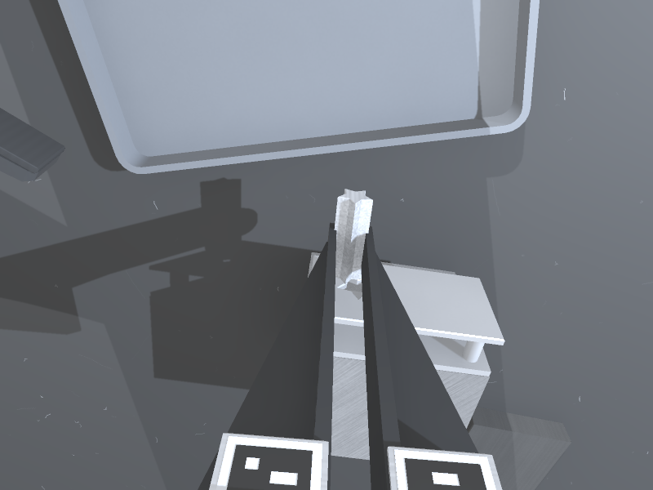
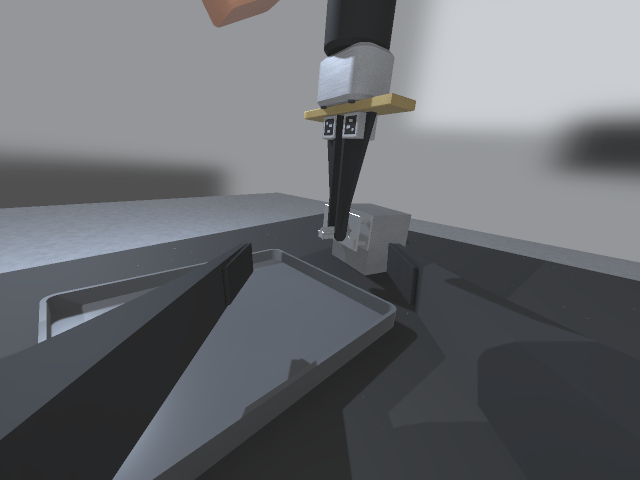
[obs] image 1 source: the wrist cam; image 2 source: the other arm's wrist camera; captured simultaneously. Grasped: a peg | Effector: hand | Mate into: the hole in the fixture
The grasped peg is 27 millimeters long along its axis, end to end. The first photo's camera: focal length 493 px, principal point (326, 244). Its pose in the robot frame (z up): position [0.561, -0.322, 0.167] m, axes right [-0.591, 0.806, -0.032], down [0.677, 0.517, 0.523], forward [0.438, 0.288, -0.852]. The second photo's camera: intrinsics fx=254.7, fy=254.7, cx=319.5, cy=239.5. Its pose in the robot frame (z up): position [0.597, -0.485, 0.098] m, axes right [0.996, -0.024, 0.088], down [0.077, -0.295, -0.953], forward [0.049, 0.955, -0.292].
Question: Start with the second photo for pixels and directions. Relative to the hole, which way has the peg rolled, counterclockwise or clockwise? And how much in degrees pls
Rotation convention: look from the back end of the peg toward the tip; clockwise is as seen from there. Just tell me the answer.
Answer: 0 degrees
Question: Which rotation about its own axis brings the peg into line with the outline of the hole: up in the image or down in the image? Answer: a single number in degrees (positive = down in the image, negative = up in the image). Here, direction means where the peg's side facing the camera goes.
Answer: 0
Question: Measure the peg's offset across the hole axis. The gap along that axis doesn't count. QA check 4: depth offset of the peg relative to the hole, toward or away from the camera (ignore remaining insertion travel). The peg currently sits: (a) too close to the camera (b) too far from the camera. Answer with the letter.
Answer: a
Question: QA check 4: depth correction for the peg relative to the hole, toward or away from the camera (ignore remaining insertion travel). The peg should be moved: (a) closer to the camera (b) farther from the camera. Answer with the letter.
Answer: b
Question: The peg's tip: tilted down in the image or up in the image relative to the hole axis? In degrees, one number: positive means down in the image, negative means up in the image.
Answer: -1
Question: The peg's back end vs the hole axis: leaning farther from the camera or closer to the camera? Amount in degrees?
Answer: 3 degrees closer
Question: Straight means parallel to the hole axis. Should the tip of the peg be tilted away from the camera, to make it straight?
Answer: No
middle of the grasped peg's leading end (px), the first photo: (345, 275)
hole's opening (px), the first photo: (357, 286)
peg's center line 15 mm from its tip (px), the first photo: (350, 233)
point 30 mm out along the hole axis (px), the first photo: (376, 202)
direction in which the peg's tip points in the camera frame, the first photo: [-0.08, 0.85, 0.52]
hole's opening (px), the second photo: (347, 230)
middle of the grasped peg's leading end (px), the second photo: (346, 231)
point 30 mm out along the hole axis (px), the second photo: (318, 232)
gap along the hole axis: 4.7 mm
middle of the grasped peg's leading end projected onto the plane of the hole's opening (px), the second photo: (350, 230)
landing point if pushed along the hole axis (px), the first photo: (343, 286)
